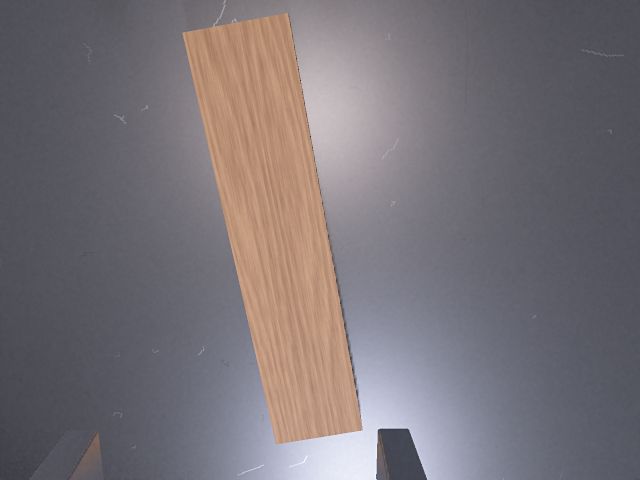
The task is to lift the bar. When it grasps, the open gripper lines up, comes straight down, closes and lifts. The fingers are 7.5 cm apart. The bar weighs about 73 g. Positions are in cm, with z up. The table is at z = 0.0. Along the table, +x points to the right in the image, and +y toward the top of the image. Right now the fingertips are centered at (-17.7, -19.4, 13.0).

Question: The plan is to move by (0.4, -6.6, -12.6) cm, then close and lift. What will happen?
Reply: A finger hits the bar on the way in.

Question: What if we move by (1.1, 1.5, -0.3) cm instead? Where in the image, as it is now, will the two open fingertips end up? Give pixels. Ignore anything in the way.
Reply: (139, 401) and (416, 399)

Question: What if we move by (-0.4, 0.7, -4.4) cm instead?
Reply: (130, 357) and (351, 356)
